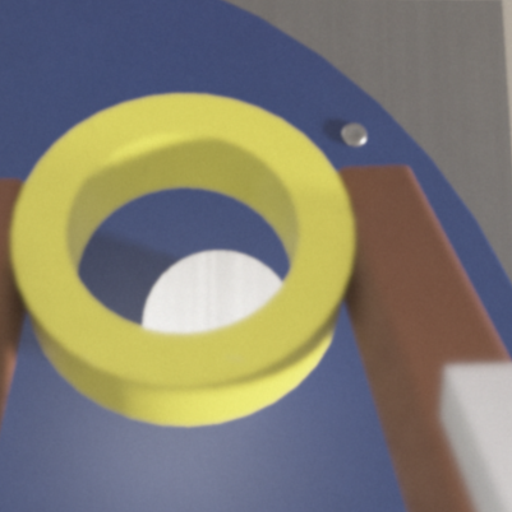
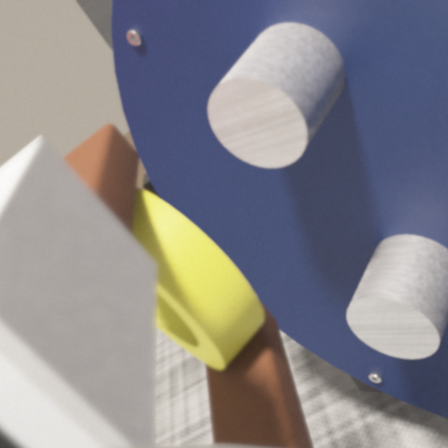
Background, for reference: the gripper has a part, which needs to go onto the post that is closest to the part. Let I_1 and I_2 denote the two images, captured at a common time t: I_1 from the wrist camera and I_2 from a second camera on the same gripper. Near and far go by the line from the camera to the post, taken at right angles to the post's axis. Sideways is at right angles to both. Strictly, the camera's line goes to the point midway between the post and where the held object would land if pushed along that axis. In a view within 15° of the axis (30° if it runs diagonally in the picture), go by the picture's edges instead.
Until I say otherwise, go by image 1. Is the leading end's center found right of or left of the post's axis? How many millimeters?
5.5 mm left

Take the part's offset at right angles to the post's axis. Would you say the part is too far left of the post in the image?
Yes

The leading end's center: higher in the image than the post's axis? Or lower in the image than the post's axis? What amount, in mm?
1.9 mm higher

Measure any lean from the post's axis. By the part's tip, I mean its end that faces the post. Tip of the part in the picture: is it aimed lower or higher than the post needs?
lower

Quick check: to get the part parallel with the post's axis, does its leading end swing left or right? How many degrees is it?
1.4° left

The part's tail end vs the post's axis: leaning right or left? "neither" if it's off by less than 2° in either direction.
neither
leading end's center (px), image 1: [184, 276]
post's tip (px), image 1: [219, 326]
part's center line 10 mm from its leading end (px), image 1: [182, 231]
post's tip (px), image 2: [255, 124]
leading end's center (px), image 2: [187, 256]
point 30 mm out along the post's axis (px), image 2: [185, 221]
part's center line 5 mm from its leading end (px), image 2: [169, 275]
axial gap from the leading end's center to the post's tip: 33.0 mm
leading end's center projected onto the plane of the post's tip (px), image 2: [263, 147]
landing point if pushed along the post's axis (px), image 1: [182, 313]
